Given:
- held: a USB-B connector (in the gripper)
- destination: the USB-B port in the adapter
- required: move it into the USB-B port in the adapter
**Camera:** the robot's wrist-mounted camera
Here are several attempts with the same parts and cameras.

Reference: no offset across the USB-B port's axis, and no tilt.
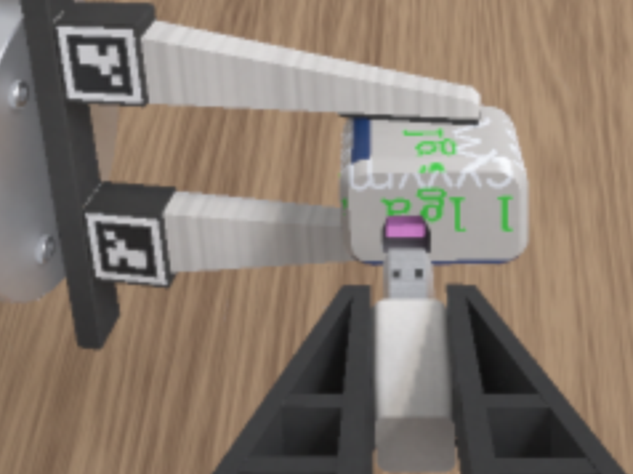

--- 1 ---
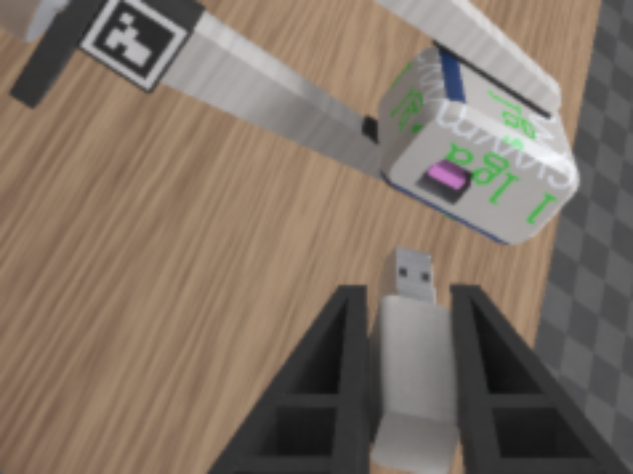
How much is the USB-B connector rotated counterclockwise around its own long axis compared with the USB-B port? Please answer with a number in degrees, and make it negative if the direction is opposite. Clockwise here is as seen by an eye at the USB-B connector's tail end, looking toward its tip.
20
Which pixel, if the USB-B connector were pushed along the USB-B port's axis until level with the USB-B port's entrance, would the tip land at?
(403, 215)

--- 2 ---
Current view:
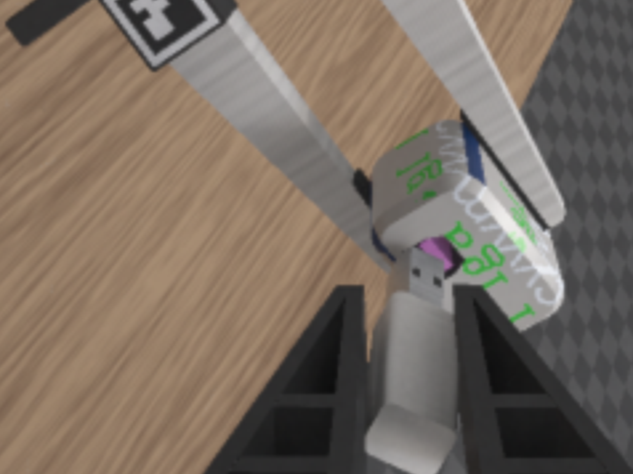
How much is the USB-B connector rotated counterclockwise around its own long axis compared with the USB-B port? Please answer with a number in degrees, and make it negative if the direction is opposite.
31
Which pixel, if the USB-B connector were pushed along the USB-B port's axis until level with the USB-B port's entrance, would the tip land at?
(418, 267)

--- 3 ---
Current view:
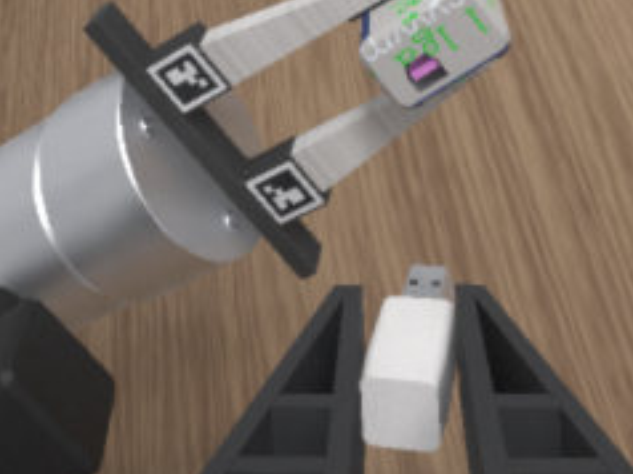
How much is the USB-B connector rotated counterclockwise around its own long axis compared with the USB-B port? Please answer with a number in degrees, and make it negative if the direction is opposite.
-31
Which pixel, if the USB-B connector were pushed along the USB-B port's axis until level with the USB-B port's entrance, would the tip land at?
(414, 84)

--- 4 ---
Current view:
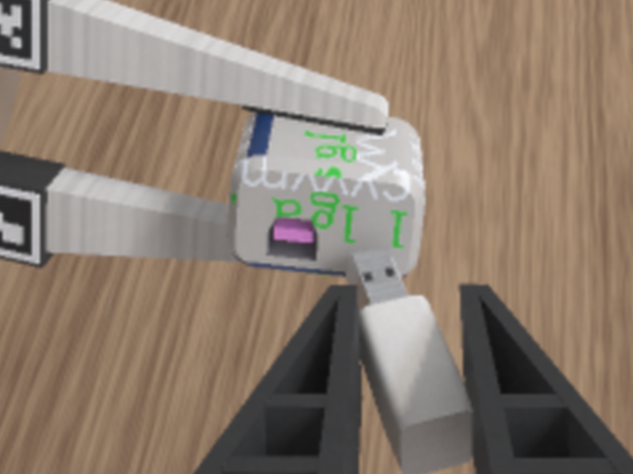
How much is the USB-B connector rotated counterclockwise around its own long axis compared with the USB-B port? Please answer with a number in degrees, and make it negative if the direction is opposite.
8
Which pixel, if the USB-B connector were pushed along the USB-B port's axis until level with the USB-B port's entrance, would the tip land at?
(369, 259)

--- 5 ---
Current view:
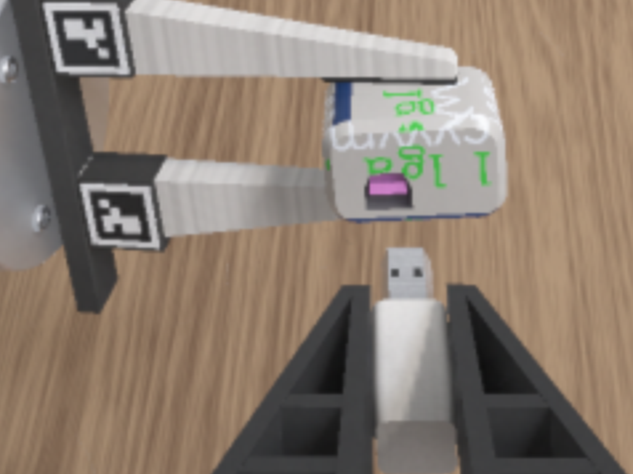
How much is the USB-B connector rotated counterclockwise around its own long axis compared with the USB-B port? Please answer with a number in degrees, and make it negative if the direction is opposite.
-2
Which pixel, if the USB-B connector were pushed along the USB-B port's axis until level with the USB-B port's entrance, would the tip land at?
(402, 206)

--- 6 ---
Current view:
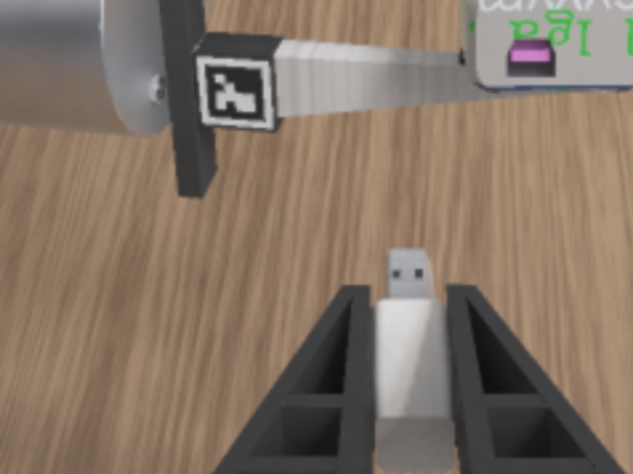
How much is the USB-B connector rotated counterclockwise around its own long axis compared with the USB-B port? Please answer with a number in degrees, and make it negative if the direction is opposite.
1
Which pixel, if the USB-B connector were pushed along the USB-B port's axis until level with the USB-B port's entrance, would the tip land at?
(403, 190)

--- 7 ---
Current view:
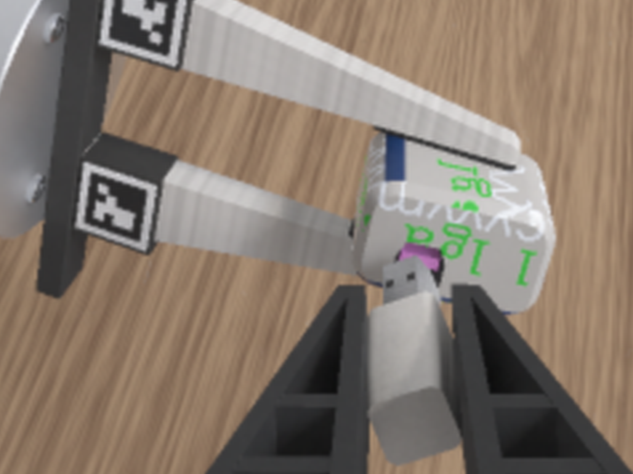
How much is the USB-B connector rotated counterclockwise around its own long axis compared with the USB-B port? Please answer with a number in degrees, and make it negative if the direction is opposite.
33
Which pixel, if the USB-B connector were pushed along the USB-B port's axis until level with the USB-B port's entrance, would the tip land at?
(407, 264)
